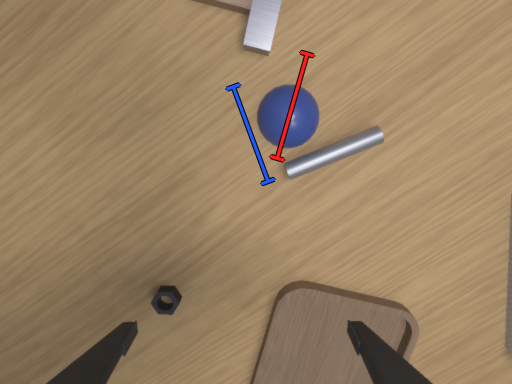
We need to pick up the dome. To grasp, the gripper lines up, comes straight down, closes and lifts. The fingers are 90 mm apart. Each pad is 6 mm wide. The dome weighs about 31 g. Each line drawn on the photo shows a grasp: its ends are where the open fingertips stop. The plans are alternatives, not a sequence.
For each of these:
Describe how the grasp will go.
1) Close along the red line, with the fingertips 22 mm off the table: It slips out of the fingers as they lift.
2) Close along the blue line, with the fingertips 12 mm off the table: The fingers miss it, and close on air.
